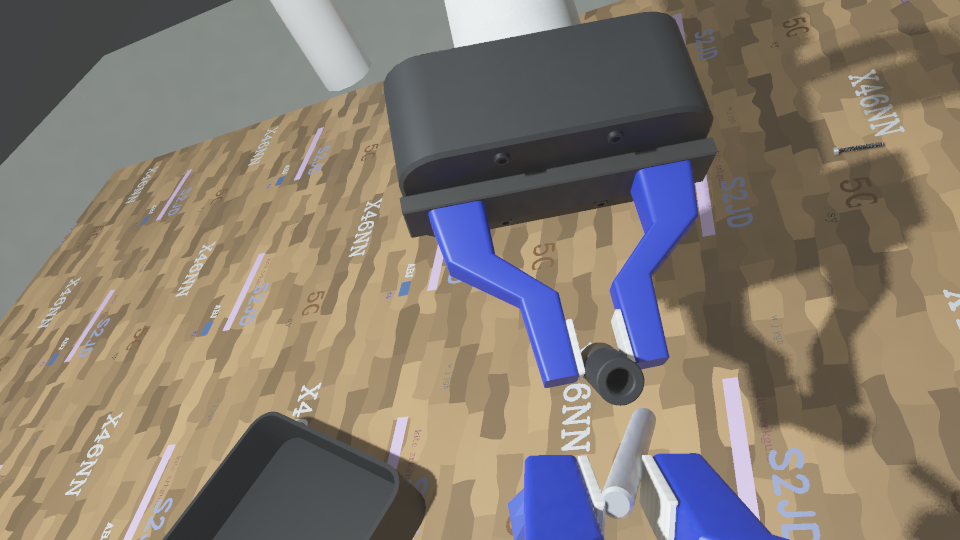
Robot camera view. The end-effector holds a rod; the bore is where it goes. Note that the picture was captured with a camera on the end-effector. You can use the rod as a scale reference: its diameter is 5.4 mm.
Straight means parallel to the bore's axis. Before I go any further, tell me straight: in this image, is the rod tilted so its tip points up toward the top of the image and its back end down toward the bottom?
Yes
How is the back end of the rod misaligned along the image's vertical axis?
Tilted down
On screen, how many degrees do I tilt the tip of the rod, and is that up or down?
3°, down
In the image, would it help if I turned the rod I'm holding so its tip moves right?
No
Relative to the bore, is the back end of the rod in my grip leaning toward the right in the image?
No
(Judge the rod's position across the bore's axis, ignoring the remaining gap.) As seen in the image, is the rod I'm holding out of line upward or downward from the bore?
downward
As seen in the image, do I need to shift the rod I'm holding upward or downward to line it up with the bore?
upward
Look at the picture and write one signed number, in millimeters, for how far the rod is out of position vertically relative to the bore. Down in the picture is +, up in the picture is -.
+4.0 mm
